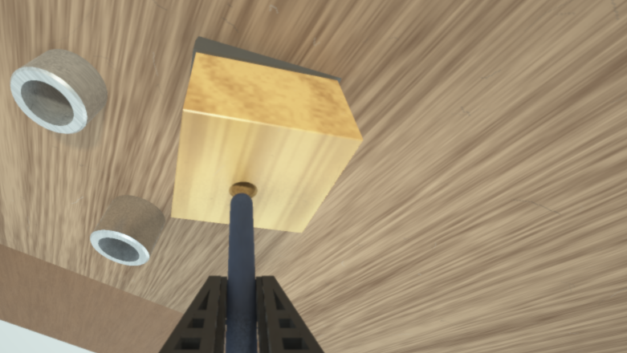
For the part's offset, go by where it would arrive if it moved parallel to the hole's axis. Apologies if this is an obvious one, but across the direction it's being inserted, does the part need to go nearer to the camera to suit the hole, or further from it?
nearer
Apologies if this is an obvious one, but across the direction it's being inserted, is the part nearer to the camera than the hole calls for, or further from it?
further
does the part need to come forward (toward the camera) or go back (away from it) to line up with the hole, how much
forward, 2 mm
